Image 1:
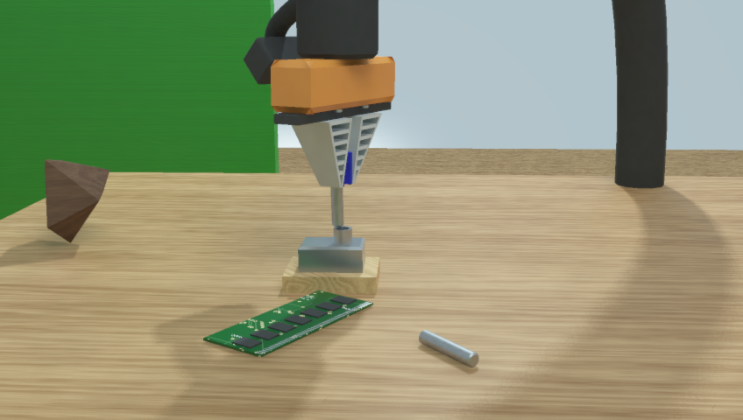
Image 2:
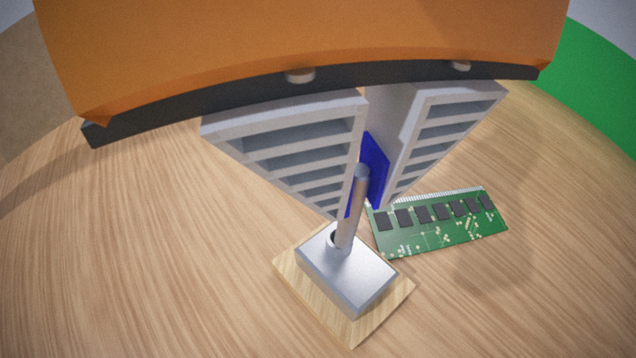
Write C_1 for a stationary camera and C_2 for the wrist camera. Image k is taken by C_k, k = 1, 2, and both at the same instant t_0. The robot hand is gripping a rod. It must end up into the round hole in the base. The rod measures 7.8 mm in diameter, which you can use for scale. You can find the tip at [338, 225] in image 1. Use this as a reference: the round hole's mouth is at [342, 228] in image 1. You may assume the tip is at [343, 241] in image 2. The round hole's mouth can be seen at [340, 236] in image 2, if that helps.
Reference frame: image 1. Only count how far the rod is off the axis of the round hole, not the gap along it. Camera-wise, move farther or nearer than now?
Nearer
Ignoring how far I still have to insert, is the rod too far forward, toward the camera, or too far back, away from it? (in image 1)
It's too far back.
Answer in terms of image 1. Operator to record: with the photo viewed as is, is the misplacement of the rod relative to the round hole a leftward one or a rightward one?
Leftward
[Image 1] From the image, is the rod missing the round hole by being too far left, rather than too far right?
Yes
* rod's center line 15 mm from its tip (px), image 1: [337, 203]
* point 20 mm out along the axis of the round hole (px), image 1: [342, 197]
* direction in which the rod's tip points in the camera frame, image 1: [0.02, 0.97, 0.25]
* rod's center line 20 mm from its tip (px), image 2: [350, 212]
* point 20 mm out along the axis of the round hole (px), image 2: [344, 208]
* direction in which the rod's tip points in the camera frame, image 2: [-0.04, 0.70, 0.72]
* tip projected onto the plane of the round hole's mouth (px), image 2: [343, 243]
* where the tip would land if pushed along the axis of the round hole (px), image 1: [338, 227]
